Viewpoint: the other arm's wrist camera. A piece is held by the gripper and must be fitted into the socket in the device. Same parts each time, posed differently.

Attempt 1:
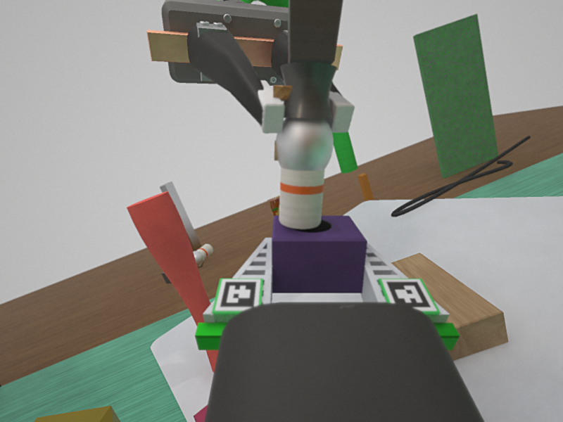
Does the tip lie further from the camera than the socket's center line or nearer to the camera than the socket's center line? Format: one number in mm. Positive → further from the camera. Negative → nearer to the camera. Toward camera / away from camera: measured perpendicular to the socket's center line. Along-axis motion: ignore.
-3

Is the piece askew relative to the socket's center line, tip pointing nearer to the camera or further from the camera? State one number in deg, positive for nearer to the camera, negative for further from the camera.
1

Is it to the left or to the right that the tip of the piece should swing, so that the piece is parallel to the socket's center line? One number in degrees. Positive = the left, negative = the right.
-2
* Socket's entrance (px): (310,224)
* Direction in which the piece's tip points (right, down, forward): [-0.04, 0.96, 0.29]

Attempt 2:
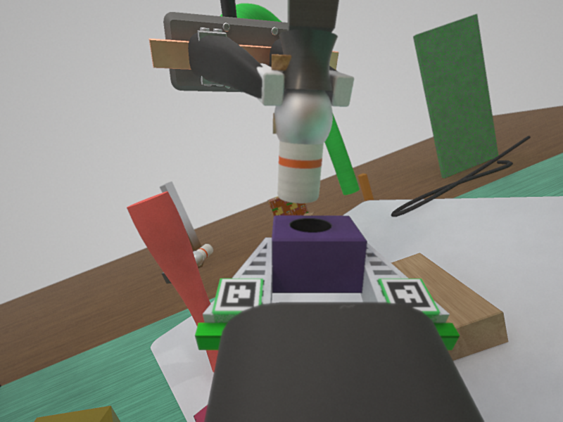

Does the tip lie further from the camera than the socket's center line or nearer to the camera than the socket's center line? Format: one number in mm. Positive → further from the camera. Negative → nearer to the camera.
0

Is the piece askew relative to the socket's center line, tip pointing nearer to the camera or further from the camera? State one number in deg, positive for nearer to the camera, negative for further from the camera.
-3

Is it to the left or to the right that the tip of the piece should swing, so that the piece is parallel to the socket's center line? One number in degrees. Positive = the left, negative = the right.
-3
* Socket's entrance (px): (310,224)
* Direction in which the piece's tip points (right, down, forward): [-0.04, 0.93, 0.35]

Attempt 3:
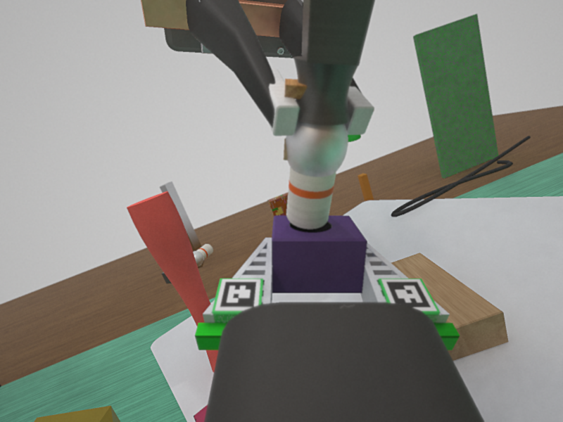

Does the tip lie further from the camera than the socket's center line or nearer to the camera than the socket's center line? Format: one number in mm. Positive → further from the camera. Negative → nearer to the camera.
-3

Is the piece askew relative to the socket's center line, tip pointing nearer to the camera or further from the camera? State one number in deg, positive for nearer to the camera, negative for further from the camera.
-15

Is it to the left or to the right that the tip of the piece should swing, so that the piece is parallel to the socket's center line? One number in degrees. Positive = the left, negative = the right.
-5
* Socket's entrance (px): (310,224)
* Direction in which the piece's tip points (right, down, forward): [-0.05, 0.84, 0.54]

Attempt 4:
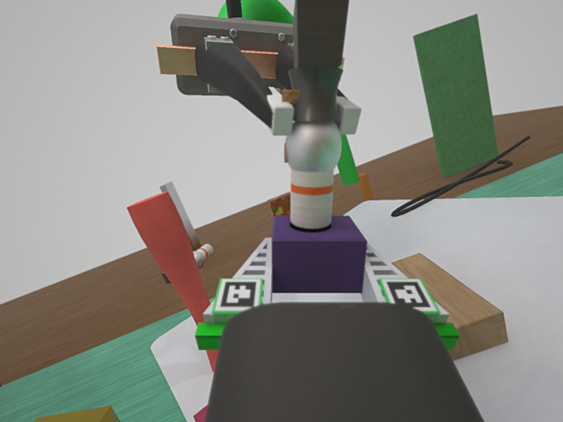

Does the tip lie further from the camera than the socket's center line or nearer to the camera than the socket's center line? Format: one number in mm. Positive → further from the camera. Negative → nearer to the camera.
0

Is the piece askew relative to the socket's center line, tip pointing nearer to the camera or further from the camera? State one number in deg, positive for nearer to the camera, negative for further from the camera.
0

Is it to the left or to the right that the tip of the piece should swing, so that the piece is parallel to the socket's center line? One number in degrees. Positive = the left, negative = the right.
0
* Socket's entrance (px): (310,224)
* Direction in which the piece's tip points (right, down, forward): [0.00, 0.95, 0.30]

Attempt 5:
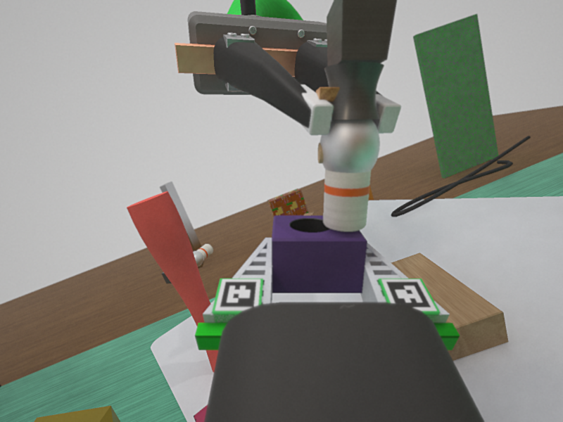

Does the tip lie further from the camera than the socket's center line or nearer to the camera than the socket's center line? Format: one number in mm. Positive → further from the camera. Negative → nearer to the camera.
-2

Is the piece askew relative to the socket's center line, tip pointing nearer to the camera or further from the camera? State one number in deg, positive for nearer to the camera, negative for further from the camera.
0

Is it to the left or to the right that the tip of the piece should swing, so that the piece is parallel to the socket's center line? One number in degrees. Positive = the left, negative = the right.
1
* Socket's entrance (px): (310,224)
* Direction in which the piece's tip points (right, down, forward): [0.01, 0.95, 0.30]
